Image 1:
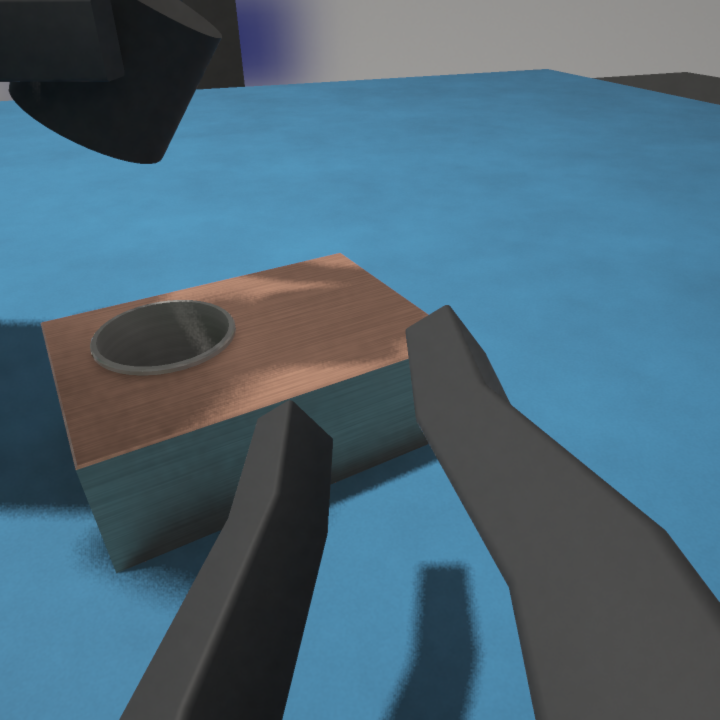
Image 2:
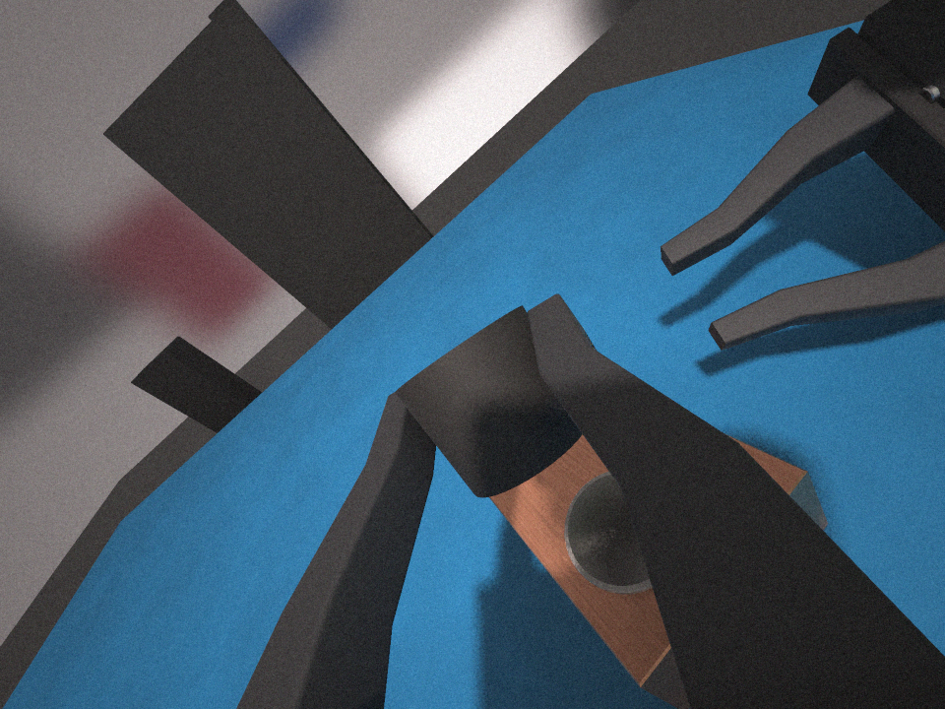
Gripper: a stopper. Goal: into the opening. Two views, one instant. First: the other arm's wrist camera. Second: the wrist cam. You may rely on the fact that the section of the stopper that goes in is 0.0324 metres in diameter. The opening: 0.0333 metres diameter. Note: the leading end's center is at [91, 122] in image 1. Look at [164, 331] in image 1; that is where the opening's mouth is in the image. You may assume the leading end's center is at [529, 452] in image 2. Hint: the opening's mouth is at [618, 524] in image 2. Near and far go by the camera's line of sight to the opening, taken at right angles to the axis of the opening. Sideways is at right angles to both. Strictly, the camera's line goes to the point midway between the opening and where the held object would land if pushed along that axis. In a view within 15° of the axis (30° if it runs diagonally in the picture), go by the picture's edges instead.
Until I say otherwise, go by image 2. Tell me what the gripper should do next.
Tilt the stopper's rear end 11° down in the image and 30° towards the camera, pivoting on its leading end. Move the stopper 2.9 mm up in the image and 4.6 mm away from the camera. Then slide it straight in.

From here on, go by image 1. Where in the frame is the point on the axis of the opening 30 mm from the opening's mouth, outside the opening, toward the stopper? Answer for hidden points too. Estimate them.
[137, 218]

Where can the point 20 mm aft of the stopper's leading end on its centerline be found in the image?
[122, 27]

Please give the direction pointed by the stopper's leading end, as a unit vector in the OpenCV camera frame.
[-0.51, 0.73, 0.45]

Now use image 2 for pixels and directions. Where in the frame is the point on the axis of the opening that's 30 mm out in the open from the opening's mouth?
[570, 475]

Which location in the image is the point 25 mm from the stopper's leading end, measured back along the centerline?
[467, 361]

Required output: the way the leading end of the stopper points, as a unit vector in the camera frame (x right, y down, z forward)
[0.56, 0.83, -0.01]

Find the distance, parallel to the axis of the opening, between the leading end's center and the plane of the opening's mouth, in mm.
50.6 mm

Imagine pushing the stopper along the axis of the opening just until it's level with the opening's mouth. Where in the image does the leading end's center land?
[623, 542]

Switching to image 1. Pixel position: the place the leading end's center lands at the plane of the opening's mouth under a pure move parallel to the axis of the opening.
[144, 330]
